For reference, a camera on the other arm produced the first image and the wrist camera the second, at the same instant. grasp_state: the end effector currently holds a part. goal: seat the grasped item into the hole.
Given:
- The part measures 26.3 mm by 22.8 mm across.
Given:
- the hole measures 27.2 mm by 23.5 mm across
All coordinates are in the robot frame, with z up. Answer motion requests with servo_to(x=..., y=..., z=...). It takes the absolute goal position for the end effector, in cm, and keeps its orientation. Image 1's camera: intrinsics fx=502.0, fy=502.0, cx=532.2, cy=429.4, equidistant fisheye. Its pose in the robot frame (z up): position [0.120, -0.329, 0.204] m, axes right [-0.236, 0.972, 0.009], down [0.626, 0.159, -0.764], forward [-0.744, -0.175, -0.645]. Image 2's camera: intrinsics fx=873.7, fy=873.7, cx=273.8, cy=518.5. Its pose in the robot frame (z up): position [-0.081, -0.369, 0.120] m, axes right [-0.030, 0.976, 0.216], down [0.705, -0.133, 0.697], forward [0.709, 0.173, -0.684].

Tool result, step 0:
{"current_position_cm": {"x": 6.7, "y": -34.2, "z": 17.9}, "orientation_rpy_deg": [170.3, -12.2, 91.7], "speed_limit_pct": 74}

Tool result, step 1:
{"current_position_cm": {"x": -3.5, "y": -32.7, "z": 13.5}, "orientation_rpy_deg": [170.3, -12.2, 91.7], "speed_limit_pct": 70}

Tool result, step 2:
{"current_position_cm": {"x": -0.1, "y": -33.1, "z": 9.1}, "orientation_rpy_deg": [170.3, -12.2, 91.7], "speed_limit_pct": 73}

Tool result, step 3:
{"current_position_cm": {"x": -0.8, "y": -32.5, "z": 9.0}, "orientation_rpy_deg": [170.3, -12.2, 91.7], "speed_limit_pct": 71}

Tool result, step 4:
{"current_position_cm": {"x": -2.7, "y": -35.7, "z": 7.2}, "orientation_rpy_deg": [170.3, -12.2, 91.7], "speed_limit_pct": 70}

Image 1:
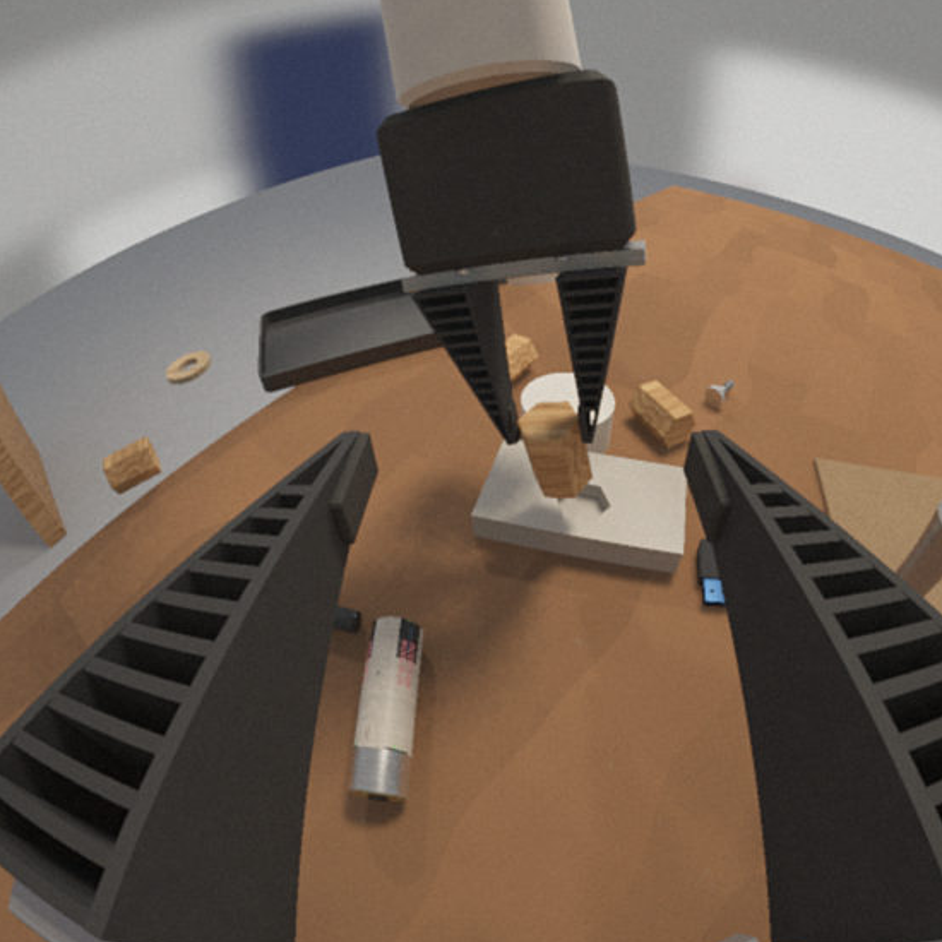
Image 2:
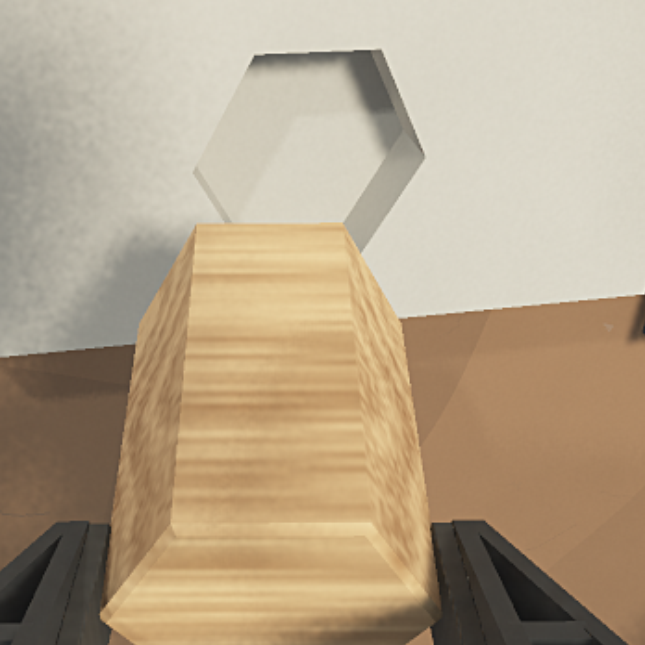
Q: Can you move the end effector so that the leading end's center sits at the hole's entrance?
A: servo_to(x=-3.4, y=-34.8, z=5.2)
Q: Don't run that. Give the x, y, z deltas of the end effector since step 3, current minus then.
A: {"x": -1.9, "y": -3.2, "z": -1.8}
